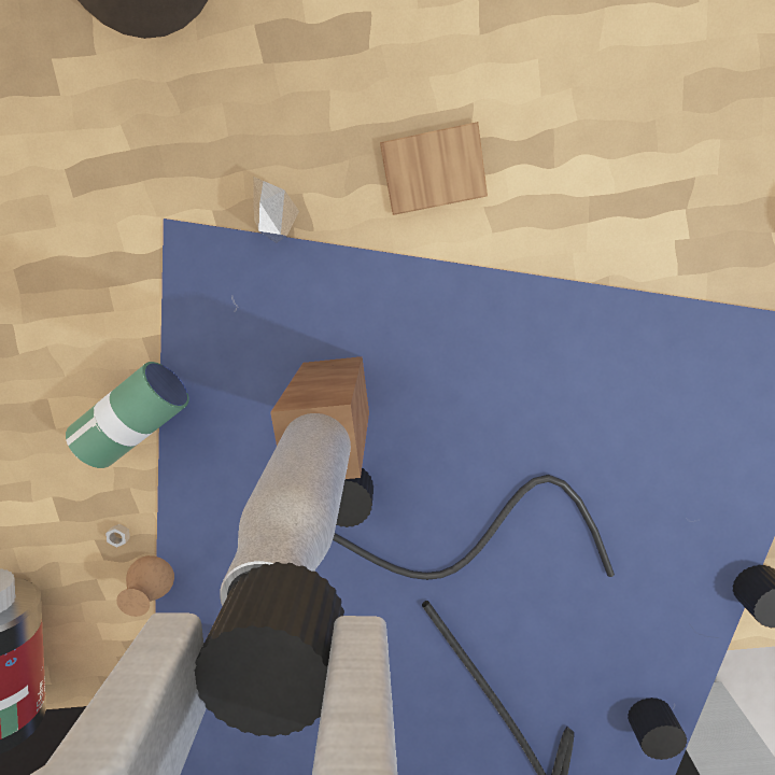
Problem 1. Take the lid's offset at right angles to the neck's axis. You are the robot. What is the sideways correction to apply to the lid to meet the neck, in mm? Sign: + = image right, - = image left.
-5.5 mm

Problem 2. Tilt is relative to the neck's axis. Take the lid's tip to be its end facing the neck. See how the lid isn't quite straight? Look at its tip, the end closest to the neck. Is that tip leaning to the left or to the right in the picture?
Right

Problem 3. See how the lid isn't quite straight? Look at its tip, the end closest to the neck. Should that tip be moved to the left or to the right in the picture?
Left

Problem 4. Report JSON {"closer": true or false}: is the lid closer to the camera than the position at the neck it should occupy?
{"closer": false}
